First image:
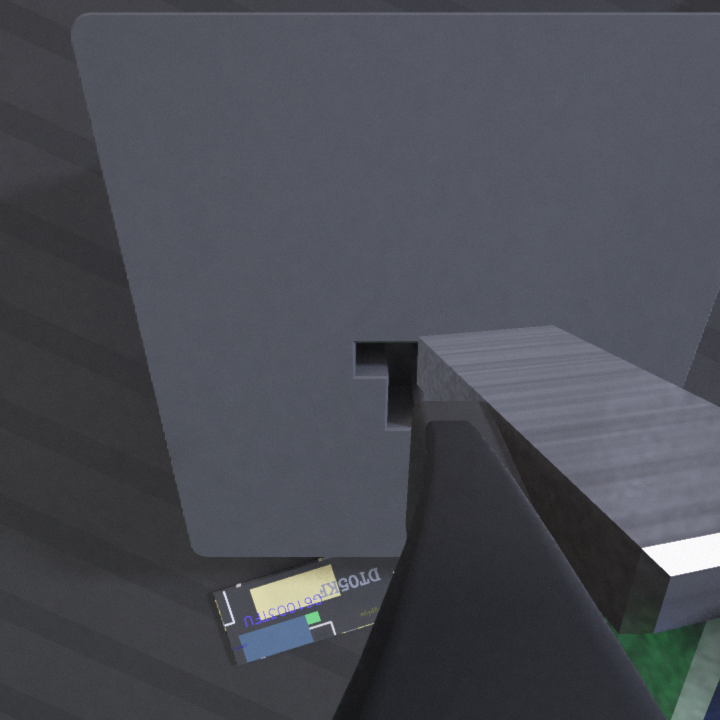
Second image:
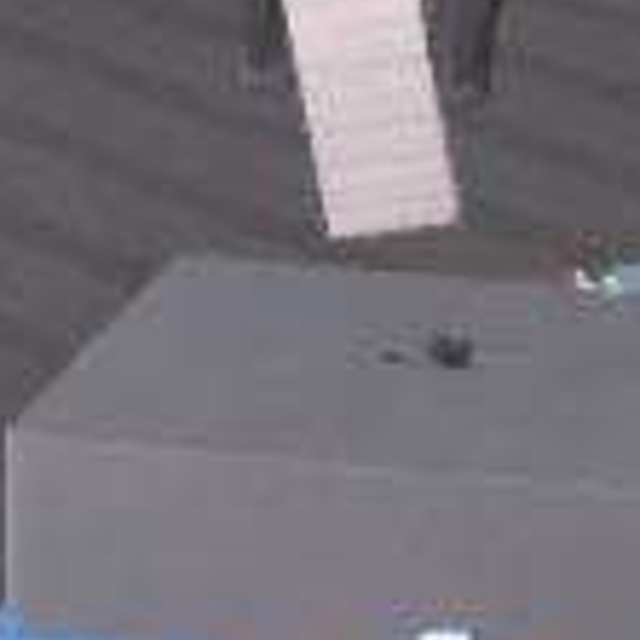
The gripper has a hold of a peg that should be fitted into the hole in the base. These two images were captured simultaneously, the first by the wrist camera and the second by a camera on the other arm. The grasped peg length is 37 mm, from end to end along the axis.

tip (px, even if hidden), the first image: [478, 393]
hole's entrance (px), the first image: [405, 388]
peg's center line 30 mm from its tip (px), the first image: [655, 561]
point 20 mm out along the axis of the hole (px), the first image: [416, 456]
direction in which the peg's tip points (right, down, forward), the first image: [-0.22, -0.36, 0.91]
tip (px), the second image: [402, 217]
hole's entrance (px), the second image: [451, 349]
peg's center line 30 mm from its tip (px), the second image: [365, 15]
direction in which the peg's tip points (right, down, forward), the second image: [0.17, 0.93, 0.31]
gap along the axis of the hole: 22.9 mm
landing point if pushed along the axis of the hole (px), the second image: [393, 369]
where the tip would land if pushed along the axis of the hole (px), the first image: [449, 325]
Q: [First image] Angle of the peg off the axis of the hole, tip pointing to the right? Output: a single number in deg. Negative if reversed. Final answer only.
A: -13.7
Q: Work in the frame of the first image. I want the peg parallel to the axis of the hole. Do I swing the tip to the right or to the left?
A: right
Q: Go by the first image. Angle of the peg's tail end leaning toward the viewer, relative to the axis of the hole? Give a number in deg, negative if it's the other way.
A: 2.0
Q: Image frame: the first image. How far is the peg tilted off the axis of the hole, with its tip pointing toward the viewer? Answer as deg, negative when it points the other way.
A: -2.0
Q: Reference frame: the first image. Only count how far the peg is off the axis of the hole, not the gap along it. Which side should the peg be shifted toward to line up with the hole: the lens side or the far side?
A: the far side
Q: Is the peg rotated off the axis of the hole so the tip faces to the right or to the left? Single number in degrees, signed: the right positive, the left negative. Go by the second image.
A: 13.0
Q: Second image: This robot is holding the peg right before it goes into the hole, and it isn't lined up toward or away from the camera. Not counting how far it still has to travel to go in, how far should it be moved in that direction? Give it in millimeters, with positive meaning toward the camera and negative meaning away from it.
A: -12.3 mm
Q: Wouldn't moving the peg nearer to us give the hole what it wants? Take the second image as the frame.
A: No
